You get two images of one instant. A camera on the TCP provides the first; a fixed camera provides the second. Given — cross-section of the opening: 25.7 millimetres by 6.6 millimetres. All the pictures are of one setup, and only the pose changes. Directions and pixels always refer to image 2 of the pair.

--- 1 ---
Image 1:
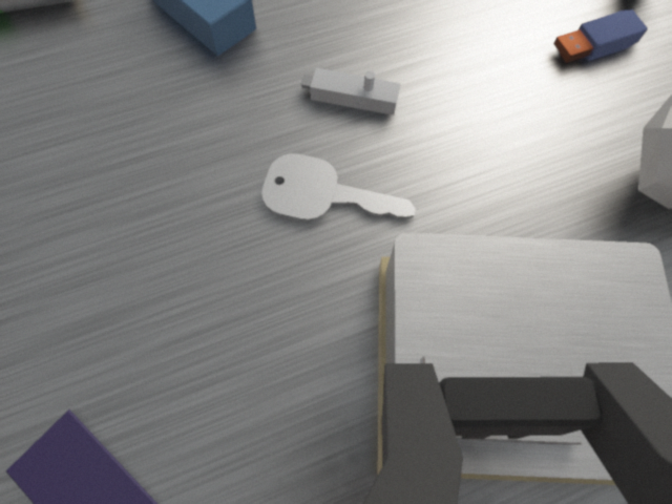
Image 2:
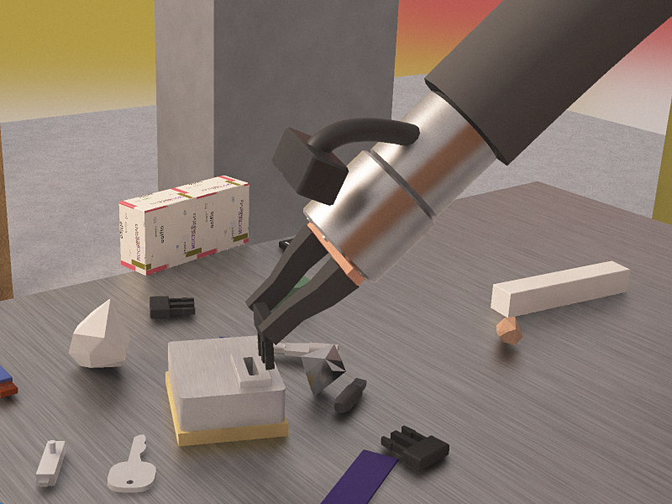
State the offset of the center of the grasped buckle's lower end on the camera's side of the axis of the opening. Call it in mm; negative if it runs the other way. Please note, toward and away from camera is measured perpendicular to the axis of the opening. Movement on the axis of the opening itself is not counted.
9

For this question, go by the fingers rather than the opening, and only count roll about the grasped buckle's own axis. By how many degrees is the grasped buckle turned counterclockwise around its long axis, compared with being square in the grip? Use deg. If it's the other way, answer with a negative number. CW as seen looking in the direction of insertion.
0

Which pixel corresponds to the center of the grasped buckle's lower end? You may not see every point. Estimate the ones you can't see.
[266, 361]

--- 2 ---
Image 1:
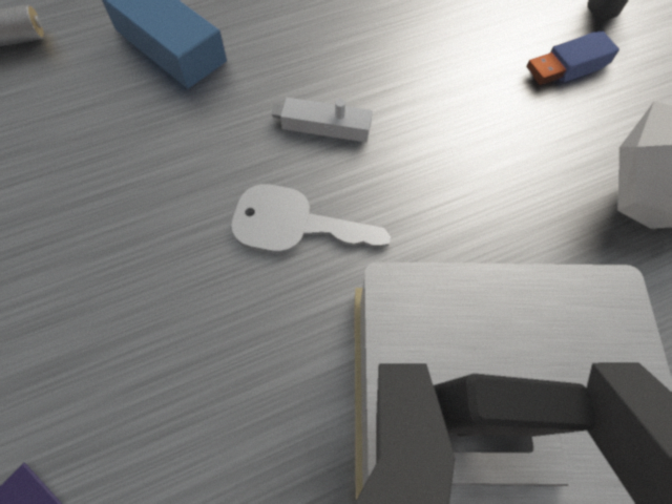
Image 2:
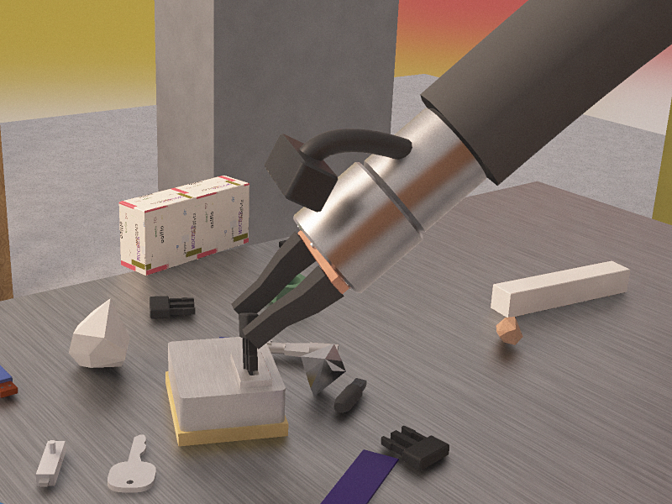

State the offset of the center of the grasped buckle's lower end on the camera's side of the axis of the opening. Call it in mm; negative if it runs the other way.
14

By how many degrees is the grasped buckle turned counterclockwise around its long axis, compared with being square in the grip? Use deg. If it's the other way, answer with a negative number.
0

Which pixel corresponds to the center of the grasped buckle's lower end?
[250, 369]
